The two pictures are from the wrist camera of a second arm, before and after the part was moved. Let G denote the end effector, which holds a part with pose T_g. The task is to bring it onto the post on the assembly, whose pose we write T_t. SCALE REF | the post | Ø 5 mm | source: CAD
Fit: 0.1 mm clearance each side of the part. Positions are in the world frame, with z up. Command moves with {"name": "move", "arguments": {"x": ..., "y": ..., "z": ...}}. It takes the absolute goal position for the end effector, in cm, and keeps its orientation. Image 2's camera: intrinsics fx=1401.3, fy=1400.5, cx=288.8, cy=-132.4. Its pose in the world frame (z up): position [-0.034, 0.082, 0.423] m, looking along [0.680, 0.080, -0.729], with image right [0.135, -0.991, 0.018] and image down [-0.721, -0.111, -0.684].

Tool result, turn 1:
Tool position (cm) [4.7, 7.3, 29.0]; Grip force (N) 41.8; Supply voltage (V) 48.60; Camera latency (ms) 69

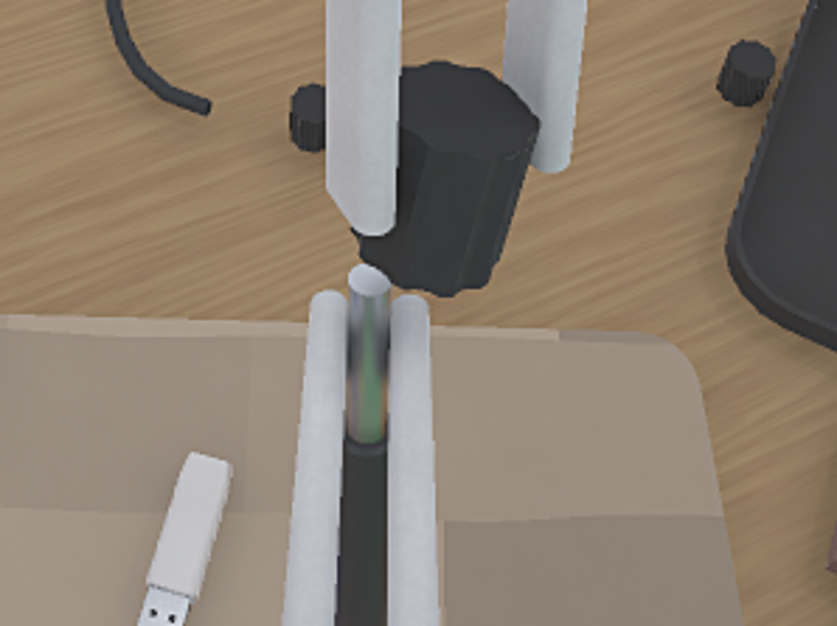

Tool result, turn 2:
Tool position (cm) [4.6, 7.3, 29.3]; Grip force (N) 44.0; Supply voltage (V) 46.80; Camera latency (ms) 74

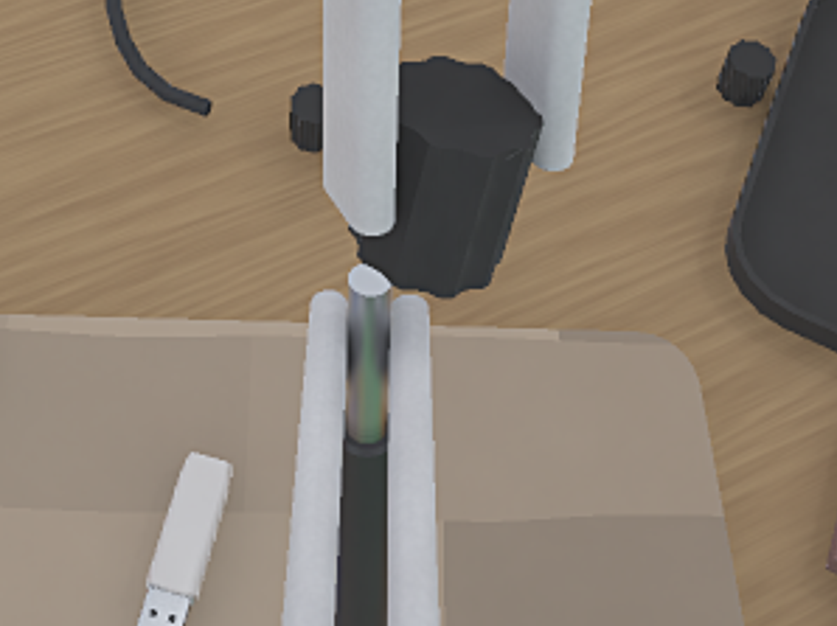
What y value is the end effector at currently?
7.3
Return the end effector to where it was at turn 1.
{"name": "move", "arguments": {"x": 4.7, "y": 7.3, "z": 29.0}}
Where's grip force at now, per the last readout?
44.0 N
